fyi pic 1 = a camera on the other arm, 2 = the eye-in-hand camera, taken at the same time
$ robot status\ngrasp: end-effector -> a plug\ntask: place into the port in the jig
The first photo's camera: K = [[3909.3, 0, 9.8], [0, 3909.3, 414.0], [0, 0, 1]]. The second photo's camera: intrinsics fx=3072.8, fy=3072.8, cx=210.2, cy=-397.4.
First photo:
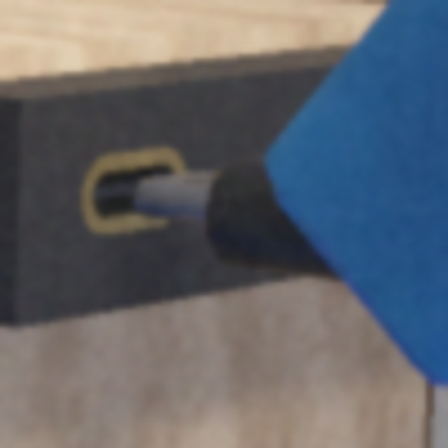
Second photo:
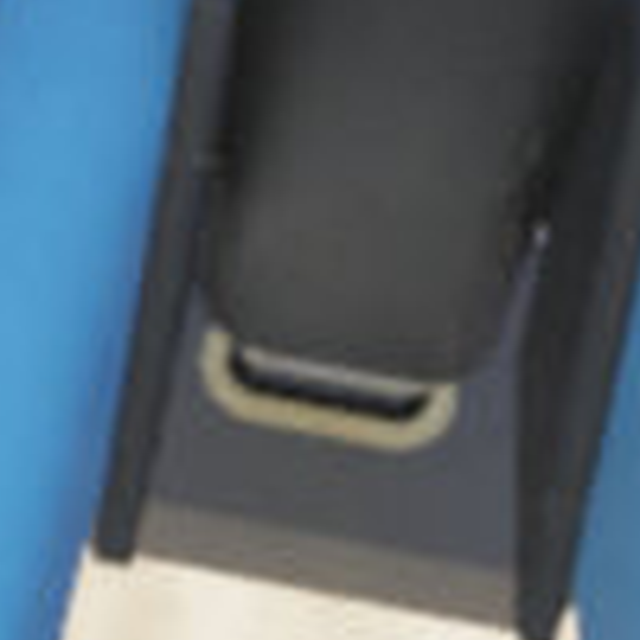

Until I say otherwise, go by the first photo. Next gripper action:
It's lined up and straight, so push it straight in.
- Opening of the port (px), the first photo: [134, 190]
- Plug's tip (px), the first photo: [172, 193]
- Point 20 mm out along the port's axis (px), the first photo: [390, 225]
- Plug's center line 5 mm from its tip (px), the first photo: [234, 202]
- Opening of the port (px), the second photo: [328, 375]
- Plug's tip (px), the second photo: [334, 353]
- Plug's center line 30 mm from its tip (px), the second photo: [418, 38]
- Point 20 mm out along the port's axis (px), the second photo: [378, 189]
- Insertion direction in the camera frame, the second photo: [-0.06, 0.55, 0.83]
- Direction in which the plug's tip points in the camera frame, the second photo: [-0.06, 0.55, 0.83]
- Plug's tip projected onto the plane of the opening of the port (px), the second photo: [328, 378]
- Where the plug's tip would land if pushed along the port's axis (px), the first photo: [134, 188]
